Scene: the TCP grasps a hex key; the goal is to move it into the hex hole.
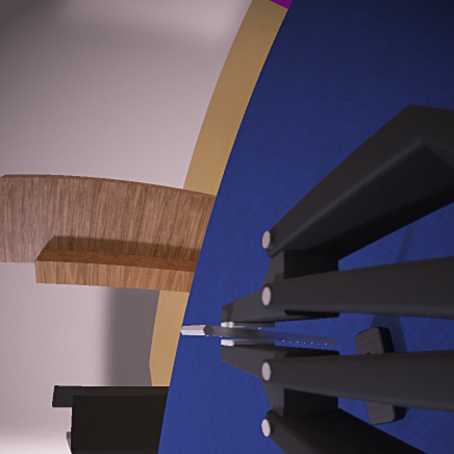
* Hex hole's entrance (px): [368, 356]
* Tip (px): [333, 341]
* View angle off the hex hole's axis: 40°
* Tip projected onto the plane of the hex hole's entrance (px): [361, 341]
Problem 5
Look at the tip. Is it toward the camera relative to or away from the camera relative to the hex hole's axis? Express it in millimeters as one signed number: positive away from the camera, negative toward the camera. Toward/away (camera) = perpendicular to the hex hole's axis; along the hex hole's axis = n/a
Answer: 5.2
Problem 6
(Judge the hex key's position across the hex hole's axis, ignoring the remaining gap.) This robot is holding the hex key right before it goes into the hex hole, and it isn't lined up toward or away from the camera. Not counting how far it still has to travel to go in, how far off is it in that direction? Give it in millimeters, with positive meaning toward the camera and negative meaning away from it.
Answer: -5.2 mm
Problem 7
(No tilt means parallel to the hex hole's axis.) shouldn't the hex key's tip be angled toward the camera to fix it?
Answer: yes
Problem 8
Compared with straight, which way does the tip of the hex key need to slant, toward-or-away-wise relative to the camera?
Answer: Toward the camera
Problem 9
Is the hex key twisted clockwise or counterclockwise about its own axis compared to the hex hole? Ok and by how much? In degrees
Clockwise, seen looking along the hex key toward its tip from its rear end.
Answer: Hard to tell from this view: somewhere between 24° clockwise and 16° counterclockwise. I'd look again from closer, or from another side.
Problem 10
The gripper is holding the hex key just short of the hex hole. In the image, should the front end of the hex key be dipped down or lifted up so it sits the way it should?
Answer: up
